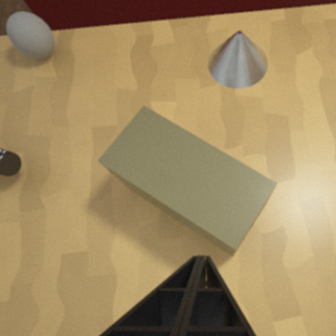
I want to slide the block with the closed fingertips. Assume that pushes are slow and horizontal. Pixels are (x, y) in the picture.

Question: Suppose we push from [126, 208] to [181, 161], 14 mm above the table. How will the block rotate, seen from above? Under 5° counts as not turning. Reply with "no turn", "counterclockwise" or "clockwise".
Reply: clockwise
